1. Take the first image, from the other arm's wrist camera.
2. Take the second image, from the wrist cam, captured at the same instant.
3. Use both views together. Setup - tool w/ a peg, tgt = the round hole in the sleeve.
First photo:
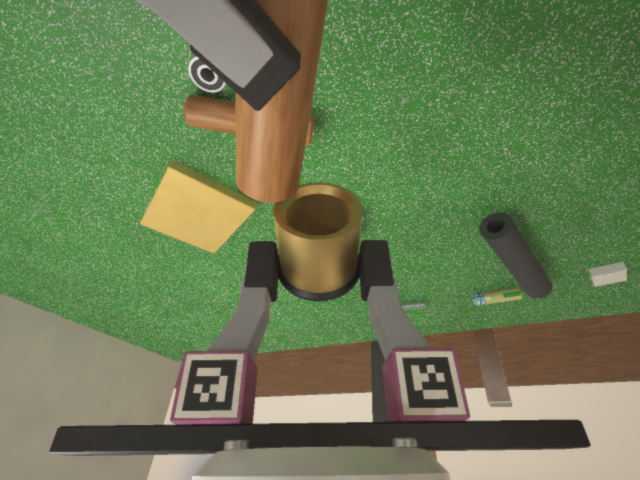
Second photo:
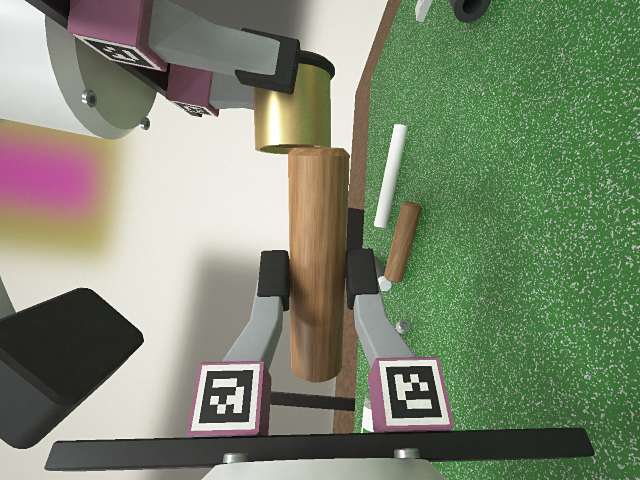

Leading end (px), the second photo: (318, 147)
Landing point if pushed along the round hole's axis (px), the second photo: (318, 142)
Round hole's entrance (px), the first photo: (318, 208)
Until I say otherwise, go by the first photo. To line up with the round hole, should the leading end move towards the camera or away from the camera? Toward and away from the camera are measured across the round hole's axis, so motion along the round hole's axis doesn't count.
Towards
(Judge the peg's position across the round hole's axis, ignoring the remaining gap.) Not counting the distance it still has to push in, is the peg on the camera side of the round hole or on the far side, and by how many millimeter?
On the far side, 10.3 mm.
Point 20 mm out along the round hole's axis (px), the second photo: (294, 206)
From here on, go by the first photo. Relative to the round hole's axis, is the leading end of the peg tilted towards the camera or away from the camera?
Away
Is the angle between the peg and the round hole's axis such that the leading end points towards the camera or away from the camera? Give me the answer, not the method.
Away
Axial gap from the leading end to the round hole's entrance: 1.6 mm
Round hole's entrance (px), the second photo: (293, 149)
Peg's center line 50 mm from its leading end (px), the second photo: (317, 293)
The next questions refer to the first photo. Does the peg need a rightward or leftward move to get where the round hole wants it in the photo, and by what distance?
Rightward, 14.9 mm
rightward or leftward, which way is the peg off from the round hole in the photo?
leftward
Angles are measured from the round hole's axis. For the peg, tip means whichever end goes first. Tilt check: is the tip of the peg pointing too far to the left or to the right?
left
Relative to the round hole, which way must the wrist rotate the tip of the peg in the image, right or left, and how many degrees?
Right, 9.8 degrees
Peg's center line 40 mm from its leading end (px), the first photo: (278, 48)
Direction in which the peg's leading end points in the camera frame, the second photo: [0.01, -0.96, -0.29]
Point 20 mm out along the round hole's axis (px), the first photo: (317, 148)
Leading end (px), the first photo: (267, 186)
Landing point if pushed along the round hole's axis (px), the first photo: (268, 191)
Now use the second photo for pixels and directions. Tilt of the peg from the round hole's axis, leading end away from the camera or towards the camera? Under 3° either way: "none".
Towards
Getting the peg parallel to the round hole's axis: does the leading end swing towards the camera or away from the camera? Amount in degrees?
Away, 10.0°
